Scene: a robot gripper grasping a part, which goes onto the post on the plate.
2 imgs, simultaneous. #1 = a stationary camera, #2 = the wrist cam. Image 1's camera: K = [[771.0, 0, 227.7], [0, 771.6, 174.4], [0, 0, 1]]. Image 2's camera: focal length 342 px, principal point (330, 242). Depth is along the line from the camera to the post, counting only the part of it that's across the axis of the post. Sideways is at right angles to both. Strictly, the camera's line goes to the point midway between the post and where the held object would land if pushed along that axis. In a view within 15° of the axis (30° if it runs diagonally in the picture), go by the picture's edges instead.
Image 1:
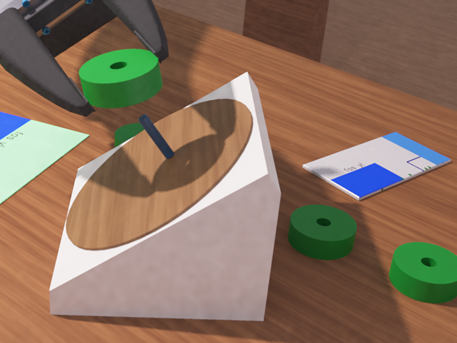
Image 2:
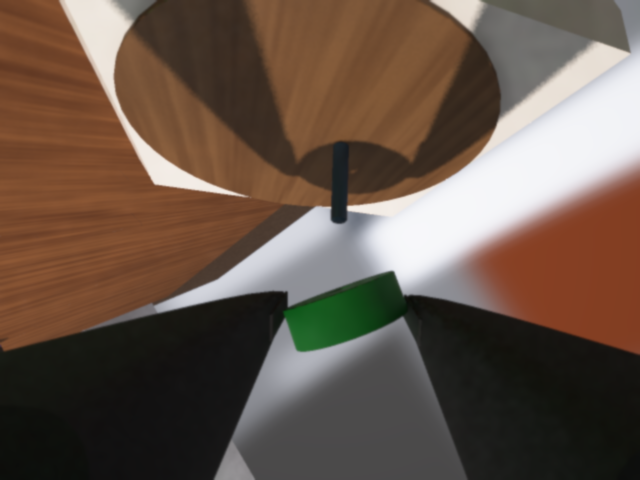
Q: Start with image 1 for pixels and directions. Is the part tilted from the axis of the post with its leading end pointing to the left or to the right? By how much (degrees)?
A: 21° left

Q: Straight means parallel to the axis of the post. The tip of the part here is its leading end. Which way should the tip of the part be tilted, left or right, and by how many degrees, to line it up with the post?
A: Right, 21 degrees

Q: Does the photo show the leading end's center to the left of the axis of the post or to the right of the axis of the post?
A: Right

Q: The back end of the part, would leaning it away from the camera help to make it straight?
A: Yes

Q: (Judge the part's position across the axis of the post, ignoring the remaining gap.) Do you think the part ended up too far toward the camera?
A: Yes

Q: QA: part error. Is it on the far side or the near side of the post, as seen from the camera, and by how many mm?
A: Near side, 12 mm
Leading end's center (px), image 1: (123, 90)
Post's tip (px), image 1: (141, 116)
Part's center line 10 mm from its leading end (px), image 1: (120, 73)
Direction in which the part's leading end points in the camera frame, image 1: [0.13, 0.84, 0.53]
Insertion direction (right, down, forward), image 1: [0.51, 0.73, 0.45]
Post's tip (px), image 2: (338, 221)
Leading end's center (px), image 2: (338, 289)
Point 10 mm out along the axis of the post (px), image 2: (337, 249)
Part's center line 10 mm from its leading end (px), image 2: (347, 315)
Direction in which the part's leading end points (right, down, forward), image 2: [-0.34, -0.94, 0.09]
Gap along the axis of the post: 23 mm
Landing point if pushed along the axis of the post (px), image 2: (340, 231)
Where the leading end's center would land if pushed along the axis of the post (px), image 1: (146, 121)
